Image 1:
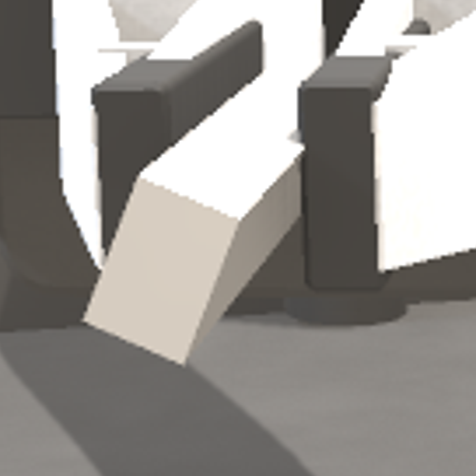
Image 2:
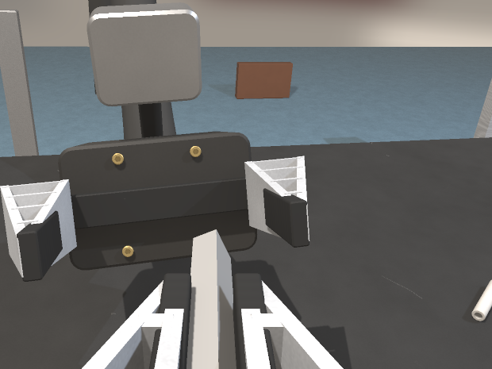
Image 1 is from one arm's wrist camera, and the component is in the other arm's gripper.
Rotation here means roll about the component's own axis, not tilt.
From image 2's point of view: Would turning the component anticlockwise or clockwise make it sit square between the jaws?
Clockwise
